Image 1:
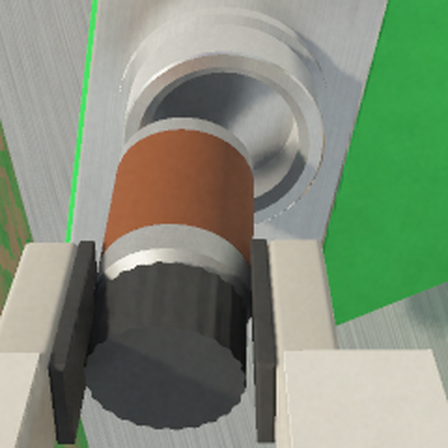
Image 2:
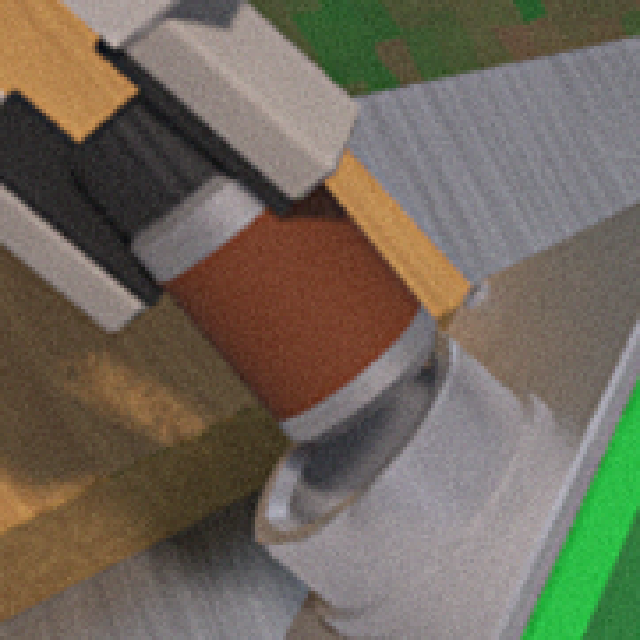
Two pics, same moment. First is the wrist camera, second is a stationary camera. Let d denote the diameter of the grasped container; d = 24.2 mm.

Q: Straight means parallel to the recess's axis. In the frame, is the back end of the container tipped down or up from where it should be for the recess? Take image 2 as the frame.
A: up

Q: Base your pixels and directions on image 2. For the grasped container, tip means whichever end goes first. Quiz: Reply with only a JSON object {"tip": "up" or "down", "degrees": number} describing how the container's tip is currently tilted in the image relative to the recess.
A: {"tip": "down", "degrees": 7.9}

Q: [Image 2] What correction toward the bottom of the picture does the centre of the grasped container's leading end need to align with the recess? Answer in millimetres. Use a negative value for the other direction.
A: 6.3

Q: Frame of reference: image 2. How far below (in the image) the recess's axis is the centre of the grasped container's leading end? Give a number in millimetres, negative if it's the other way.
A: -6.3

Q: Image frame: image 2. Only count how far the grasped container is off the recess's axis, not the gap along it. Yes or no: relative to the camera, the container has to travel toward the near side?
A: No

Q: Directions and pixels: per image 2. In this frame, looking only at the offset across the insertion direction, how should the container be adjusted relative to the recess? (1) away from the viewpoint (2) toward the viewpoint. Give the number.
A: 1

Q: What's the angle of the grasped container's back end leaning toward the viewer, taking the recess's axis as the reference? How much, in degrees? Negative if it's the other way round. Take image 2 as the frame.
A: -5.5

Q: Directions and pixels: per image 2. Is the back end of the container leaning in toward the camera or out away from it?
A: away
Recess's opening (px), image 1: [223, 145]
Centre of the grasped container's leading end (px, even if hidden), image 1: [186, 164]
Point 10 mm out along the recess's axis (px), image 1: [223, 173]
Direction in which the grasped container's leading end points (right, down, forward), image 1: [0.05, -0.61, 0.79]
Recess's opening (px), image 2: [351, 437]
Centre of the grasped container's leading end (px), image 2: [372, 390]
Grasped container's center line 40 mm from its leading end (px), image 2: [173, 150]
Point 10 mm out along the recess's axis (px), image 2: [297, 388]
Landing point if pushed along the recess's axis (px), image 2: [389, 406]
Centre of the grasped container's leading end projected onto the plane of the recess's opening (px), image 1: [187, 156]
